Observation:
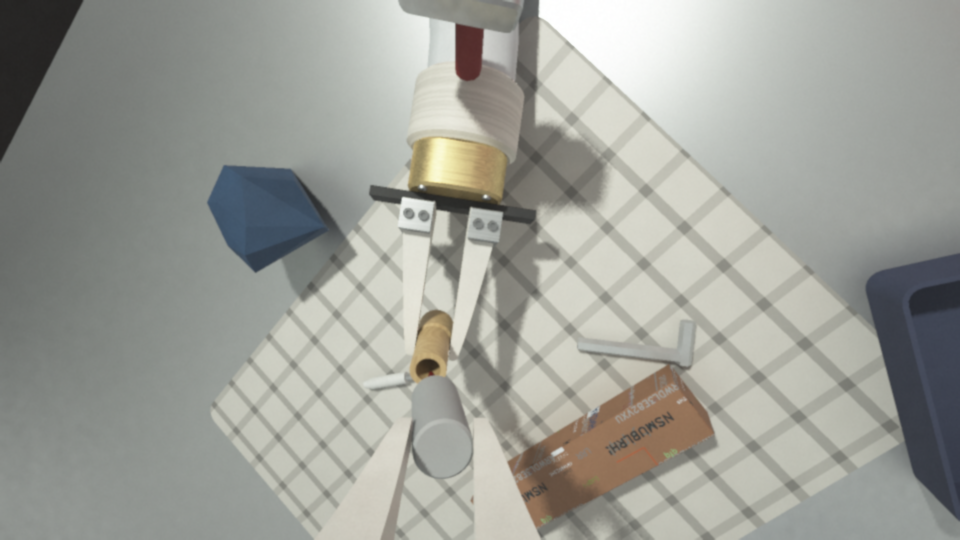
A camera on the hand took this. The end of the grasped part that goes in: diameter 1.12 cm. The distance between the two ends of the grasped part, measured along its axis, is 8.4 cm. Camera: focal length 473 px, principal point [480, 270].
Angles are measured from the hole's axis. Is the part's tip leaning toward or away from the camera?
It's leaning away from the camera.
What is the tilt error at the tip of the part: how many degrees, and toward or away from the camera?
11° away from the camera
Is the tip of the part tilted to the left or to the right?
The tip is tilted to the left.
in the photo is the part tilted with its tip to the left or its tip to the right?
left
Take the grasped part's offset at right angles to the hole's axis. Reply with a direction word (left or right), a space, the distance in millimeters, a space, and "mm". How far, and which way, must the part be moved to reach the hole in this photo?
left 1.8 mm
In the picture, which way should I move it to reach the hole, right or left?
left
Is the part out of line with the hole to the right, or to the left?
right
